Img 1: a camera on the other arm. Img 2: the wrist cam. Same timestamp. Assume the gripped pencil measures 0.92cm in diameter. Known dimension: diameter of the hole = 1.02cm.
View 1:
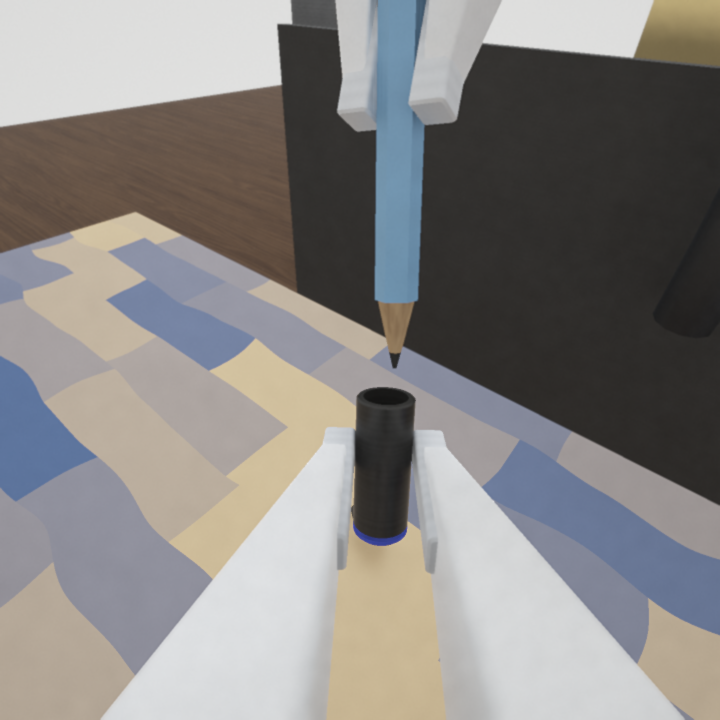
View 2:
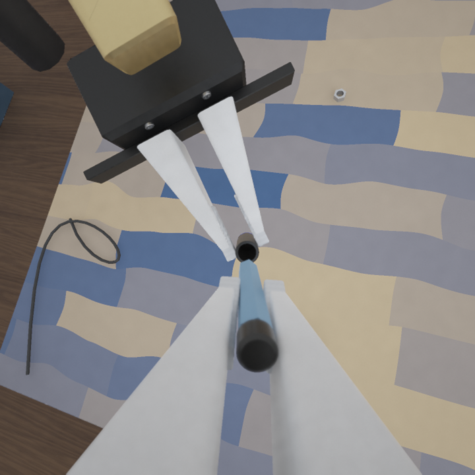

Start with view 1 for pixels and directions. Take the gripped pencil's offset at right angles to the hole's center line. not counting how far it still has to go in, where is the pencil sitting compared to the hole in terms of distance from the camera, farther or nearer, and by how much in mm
farther, 3 mm
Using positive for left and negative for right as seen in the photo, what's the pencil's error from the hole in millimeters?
-2 mm
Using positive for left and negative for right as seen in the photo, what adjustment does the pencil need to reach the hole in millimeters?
+2 mm
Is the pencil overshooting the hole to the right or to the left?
right
